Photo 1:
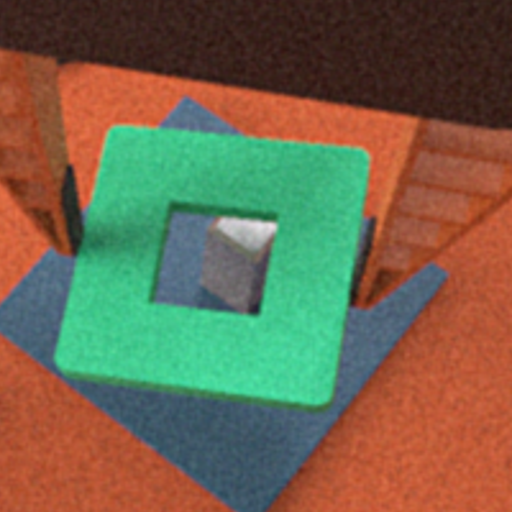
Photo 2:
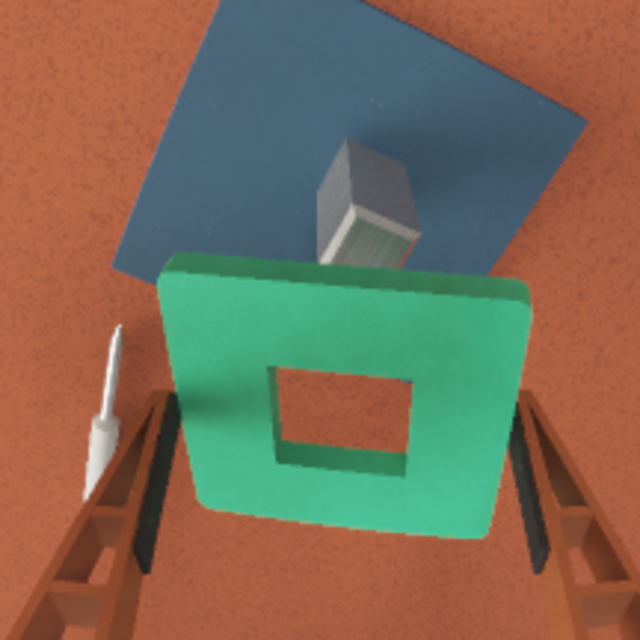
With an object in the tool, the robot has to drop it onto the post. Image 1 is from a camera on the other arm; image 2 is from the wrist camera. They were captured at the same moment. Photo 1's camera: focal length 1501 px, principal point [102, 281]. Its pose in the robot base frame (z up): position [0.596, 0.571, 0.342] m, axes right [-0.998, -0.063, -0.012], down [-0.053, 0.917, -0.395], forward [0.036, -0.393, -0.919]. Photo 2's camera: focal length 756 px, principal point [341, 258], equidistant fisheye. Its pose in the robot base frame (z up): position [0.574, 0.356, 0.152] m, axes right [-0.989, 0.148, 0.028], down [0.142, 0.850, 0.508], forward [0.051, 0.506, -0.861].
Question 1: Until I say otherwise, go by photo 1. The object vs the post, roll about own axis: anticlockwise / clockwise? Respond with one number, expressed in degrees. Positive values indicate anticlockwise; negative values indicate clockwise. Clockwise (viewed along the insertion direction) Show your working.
Across its leading end, its midline runs from [87, 253] to [352, 284]
Matched to the post, that would run from [112, 201] to [328, 340]
So it's rolled about 27° anticlockwise
Answer: 27
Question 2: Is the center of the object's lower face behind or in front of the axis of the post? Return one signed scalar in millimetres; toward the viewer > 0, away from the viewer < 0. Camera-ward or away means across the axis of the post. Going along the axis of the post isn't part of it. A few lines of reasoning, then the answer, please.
Photo 1: leading end at [216, 268], post at [250, 222]
Photo 2: leading end at [344, 401], post at [369, 253]
Let g be the gap along the axis, d the offset away from photo 1's camera, and s the offset to the right in photo 1
s ≈ -5.5 mm
In photo 1 it looks -10.8 mm out along the axis: 0.44 g + 0.9 d + 0.02 s = -10.8
In photo 2 it looks 24.8 mm out along the axis: 0.51 g - 0.86 d + 0.08 s = 24.8
Solving: g = 16.1 mm, d = -19.8 mm
Answer: 19.8
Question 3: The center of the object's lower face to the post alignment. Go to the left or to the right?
right
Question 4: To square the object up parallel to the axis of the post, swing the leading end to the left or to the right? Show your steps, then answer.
Leading end at [216, 268]
10 mm back along its center line: [210, 249]
If it were straight, that would be at [219, 248]
The difference has a component of 8.7 px to the left
At about 4.91 px/mm, that's 8.7 / 4.91 = 1.8 mm
Its rear end leans asin(1.8 / 10) = 10° that way, so its leading end points to the right
Answer: left
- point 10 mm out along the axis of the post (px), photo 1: [253, 202]
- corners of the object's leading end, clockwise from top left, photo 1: [114, 136], [372, 161], [331, 416], [58, 377]
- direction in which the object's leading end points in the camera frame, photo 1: [0.19, 0.38, 0.90]
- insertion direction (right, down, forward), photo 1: [0.01, 0.39, 0.92]
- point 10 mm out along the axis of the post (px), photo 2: [373, 284]
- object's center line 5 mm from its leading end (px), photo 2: [340, 421]
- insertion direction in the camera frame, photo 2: [-0.03, -0.51, 0.86]
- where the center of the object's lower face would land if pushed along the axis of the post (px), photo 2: [341, 344]
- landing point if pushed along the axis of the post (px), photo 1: [212, 298]
